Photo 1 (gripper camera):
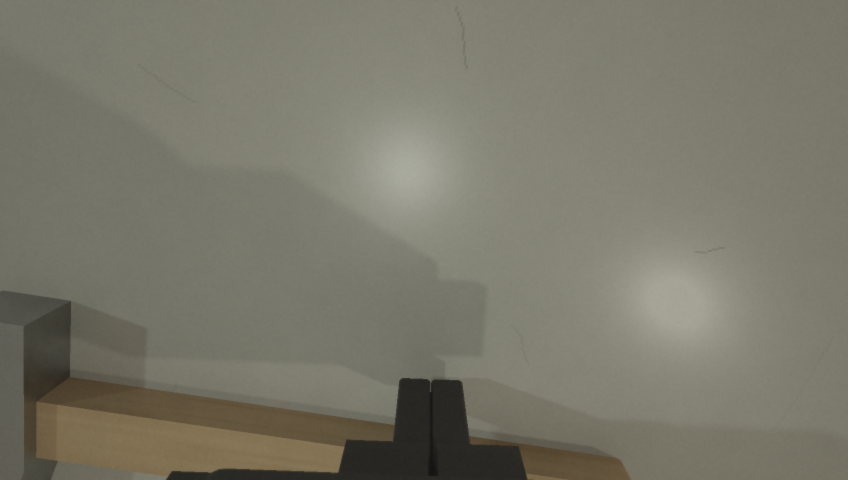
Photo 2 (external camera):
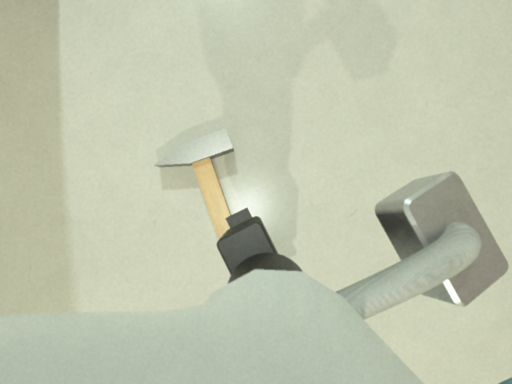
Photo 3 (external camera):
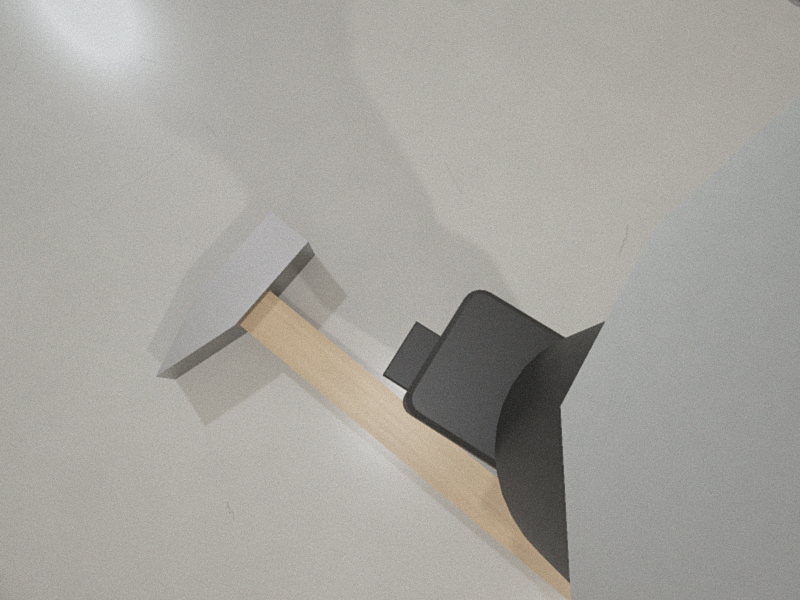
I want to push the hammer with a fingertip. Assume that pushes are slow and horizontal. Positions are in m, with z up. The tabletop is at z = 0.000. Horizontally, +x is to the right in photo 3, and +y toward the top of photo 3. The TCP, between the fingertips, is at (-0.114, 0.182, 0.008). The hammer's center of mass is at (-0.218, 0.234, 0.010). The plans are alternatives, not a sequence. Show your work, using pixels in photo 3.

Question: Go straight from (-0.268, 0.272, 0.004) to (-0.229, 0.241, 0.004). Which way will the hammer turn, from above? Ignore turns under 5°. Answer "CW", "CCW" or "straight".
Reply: Center of mass: (266, 309)
Path: (164, 229) to (245, 296)
Looking along the push, its line passes 0.001 m right of the center of mass.
That leaves almost no lever to turn it.
Answer: straight

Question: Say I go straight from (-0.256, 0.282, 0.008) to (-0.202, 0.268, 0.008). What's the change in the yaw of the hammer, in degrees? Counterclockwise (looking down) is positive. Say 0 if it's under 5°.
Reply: Center of mass: (266, 309)
Path: (189, 205) to (305, 236)
Looking along the push, its line passes 0.037 m left of the center of mass.
Pushing on the left turns it clockwise.
Answer: -26

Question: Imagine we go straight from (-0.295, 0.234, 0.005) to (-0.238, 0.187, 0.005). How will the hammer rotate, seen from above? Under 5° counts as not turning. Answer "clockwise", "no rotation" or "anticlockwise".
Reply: Center of mass: (266, 309)
Path: (93, 310) to (217, 418)
Looking along the push, its line passes 0.049 m right of the center of mass.
Pushing on the right turns it counterclockwise.
Answer: anticlockwise

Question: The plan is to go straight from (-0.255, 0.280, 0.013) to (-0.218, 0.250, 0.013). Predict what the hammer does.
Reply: Center of mass: (266, 309)
Path: (187, 207) to (266, 272)
Looking along the push, its line passes 0.012 m left of the center of mass.
Pushing on the left turns it clockwise.
Answer: It slides, and turns clockwise by about 15° (seen from above).

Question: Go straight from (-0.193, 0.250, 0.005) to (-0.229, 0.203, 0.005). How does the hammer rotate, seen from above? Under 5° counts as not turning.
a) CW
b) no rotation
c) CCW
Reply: Center of mass: (266, 309)
Path: (326, 275) to (240, 381)
Looking along the push, its line passes 0.010 m left of the center of mass.
Pushing on the left turns it clockwise.
Answer: a
